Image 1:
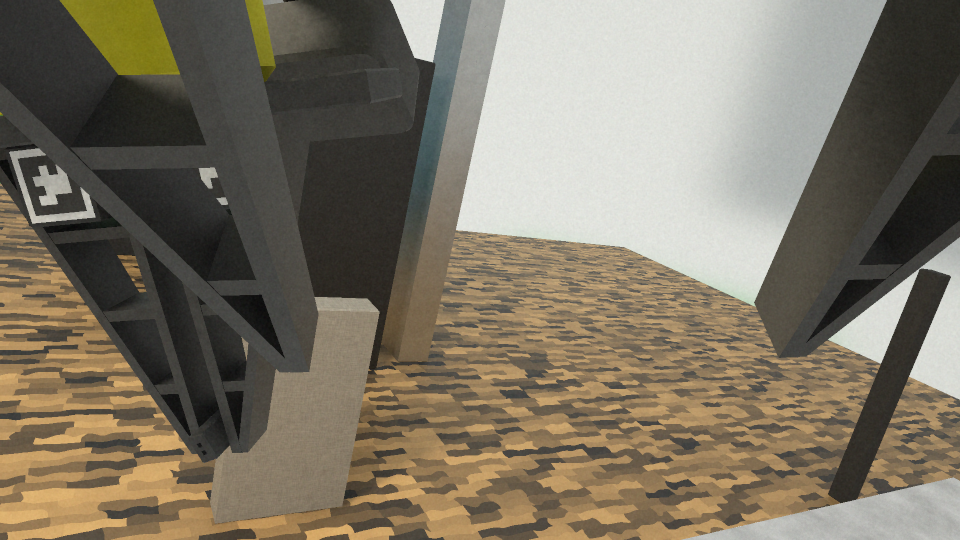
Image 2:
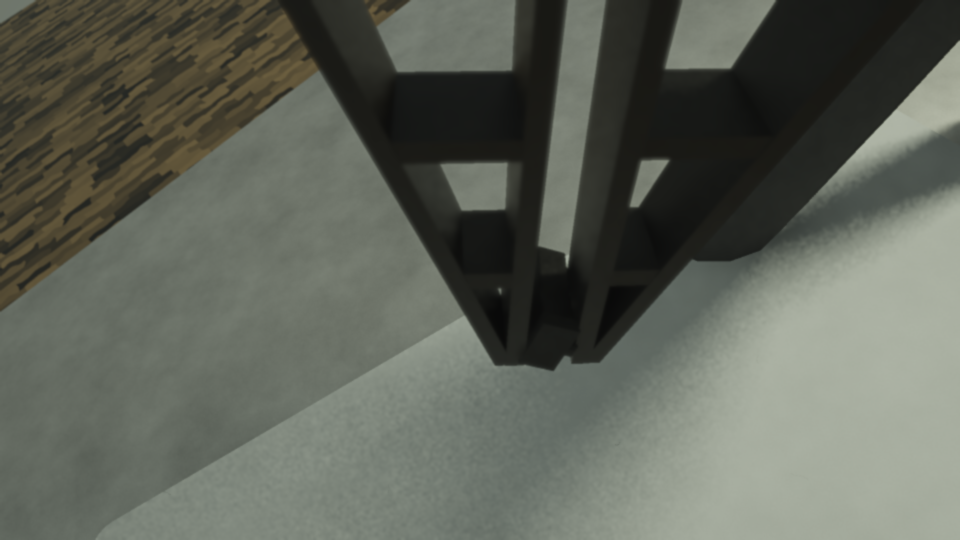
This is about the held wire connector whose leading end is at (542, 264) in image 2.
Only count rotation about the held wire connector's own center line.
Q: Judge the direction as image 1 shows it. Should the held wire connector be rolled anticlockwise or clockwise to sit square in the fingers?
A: Clockwise
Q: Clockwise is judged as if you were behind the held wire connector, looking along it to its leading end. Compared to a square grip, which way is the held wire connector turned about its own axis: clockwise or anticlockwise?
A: Clockwise
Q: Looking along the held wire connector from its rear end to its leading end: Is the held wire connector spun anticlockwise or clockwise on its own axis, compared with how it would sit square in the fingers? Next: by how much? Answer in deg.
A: 18 degrees clockwise
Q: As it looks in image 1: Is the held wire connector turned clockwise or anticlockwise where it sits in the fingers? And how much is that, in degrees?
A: 18 degrees anticlockwise
